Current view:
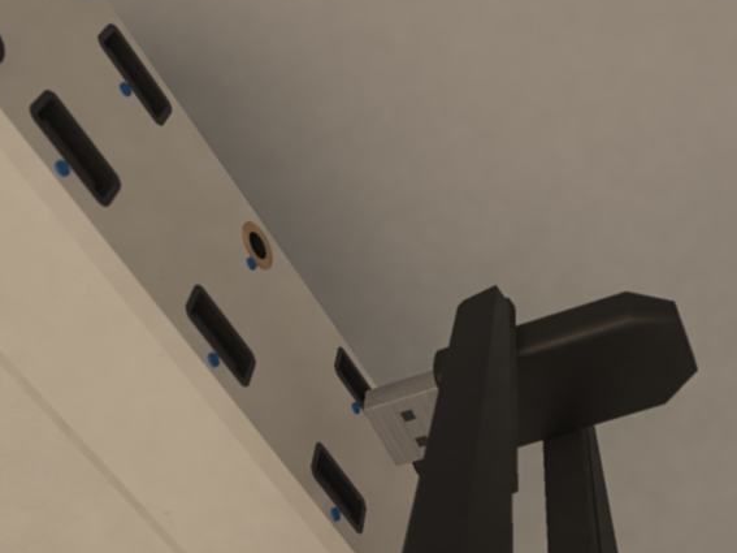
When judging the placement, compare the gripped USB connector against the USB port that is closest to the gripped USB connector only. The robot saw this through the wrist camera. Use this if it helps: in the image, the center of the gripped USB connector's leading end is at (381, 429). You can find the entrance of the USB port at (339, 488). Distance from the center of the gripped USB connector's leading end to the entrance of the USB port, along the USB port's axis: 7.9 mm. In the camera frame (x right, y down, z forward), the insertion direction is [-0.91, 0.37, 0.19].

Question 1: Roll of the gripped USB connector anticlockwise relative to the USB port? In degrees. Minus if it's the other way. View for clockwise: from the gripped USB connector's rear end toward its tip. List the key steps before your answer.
Across its tip, its midline runs from (363, 400) to (397, 457)
Matched to the USB port, that would run from (364, 399) to (397, 457)
So it's rolled about 1° anticlockwise
So: 1
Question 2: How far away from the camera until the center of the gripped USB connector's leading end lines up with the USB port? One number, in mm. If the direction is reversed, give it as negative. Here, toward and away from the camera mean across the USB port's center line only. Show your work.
Tip at (381, 429), USB port at (339, 488)
Gap along the axis ≈ 7.9 mm
Pushed straight in, it lands at (334, 446)
Its miss has a component of 9.0 px further from the camera
Scale that way ≈ 3.02 px/mm
Offset = 9.0 / 3.02 = 3.0 mm
So: -3.0
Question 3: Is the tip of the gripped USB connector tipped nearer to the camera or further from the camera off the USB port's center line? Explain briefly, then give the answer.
Tip at (381, 429)
30 mm back along its center line: (571, 371)
If it were straight, that would be at (564, 358)
The difference has a component of 2.5 px further from the camera
At about 1.49 px/mm, that's 2.5 / 1.49 = 1.7 mm
Its rear end leans asin(1.7 / 30) = 3° that way, so its tip points nearer to the camera
So: Nearer
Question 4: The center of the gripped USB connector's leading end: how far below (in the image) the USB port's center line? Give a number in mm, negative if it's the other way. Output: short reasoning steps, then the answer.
Tip at (381, 429), USB port at (339, 488)
Gap along the axis ≈ 7.9 mm
Pushed straight in, it lands at (334, 446)
Its miss has a component of 40.2 px toward the top of the picture
Scale that way ≈ 6.82 px/mm
Offset = 40.2 / 6.82 = 5.9 mm
So: -5.9
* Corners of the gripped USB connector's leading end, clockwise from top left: (365, 390), (398, 446), (396, 467), (362, 410)
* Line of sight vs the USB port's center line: 64°
